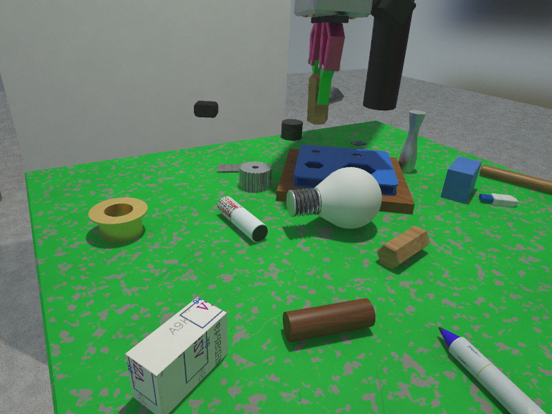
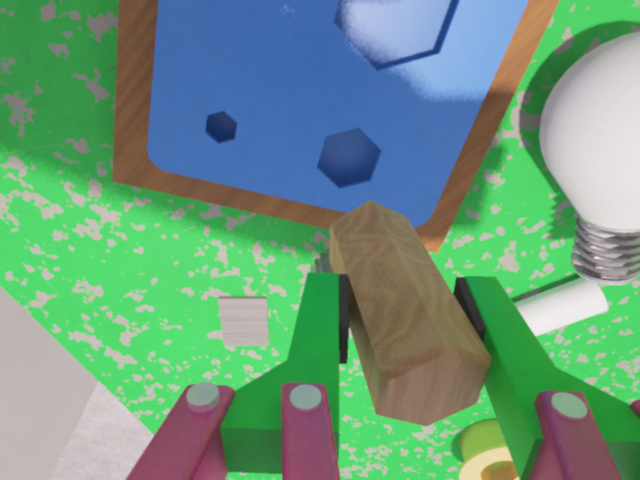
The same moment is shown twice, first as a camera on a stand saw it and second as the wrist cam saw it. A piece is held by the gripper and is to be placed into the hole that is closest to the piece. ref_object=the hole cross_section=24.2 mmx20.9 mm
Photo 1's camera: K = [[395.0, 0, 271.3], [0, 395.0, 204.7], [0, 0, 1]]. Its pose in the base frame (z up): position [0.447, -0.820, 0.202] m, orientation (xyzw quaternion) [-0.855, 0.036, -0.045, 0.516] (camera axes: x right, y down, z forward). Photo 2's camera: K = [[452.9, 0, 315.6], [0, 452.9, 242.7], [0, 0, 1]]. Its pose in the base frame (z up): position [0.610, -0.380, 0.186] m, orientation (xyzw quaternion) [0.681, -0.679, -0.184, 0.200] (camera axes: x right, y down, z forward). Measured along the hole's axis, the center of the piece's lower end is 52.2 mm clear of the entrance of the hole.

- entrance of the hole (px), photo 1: (314, 164)
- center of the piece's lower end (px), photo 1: (317, 121)
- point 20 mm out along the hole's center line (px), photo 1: (315, 148)
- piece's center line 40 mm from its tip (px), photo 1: (319, 85)
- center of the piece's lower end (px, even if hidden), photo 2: (366, 235)
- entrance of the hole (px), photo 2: (348, 159)
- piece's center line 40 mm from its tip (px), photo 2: (416, 350)
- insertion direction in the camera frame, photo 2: [-0.02, -0.52, 0.85]
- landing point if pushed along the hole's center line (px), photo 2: (349, 162)
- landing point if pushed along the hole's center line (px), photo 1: (313, 164)

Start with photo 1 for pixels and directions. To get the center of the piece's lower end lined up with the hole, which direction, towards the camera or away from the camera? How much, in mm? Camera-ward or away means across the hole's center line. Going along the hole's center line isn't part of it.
away, 1 mm

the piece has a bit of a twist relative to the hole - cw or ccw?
ccw

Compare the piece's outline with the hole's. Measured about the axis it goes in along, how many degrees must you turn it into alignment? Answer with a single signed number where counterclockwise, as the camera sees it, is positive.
-15 degrees

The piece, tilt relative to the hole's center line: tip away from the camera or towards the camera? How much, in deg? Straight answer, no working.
away, 8°

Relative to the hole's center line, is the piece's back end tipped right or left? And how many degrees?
left, 2°

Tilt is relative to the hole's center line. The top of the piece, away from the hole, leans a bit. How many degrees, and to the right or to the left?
2° to the left

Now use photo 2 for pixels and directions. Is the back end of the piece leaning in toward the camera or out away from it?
away

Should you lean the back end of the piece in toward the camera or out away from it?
toward
